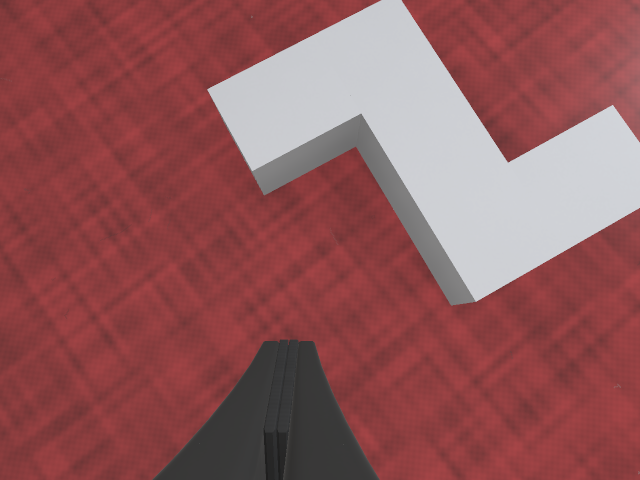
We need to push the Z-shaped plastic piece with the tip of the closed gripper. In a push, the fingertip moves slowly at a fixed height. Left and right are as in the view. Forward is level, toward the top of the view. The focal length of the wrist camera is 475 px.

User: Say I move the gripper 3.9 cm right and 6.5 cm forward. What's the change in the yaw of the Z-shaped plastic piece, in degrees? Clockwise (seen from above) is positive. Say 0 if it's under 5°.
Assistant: 0
